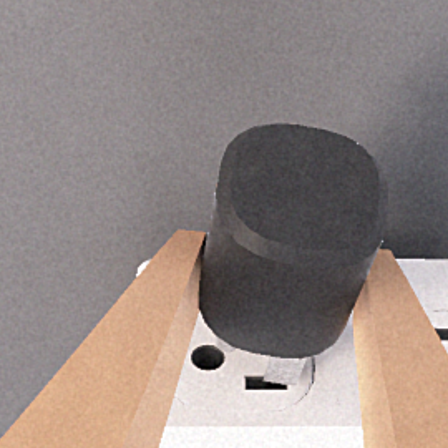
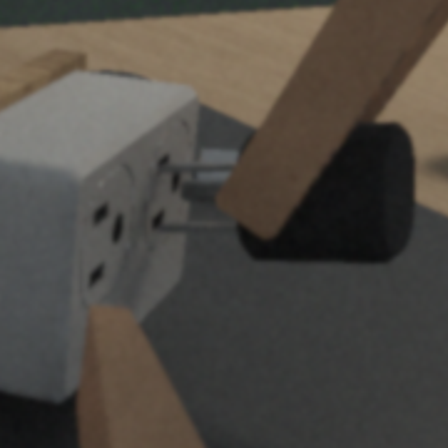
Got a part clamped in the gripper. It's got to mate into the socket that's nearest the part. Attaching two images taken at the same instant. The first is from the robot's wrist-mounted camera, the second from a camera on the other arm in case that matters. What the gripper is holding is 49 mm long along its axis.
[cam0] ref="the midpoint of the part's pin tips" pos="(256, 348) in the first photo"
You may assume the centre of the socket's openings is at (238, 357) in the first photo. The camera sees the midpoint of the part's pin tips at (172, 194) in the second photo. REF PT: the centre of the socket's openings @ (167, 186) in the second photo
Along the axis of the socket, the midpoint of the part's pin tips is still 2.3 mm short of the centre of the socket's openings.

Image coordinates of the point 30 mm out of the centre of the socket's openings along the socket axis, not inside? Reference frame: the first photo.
(245, 243)
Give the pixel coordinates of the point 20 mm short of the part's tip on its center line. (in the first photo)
(273, 290)
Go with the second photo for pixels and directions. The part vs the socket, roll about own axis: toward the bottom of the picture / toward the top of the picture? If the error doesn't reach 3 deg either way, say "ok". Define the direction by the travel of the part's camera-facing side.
up
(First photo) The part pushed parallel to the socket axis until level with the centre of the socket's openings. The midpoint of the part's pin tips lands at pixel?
(255, 355)
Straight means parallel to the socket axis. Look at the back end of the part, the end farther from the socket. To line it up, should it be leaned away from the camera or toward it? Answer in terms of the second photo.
Away
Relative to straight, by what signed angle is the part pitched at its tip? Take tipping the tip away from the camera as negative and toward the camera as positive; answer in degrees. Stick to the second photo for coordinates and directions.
-9°
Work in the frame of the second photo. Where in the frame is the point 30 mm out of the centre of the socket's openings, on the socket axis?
(302, 207)
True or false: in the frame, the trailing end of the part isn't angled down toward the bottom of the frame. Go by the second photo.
True
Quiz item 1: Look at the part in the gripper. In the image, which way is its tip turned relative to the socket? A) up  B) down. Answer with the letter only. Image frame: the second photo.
B
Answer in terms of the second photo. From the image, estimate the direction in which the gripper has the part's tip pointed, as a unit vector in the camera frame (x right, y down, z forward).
[-0.84, -0.07, 0.54]
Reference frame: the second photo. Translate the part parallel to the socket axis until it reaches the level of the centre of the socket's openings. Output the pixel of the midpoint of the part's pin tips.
(162, 192)
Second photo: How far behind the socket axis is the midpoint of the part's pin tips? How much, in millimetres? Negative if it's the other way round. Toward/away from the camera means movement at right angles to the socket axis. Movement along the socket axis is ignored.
-3.1
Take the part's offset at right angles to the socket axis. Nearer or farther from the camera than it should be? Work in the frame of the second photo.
nearer
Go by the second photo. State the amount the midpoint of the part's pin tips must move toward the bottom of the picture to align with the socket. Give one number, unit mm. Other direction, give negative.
-1.6
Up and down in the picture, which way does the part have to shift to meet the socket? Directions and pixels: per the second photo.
Up
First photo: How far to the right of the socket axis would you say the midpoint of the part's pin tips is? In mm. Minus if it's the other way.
3.4
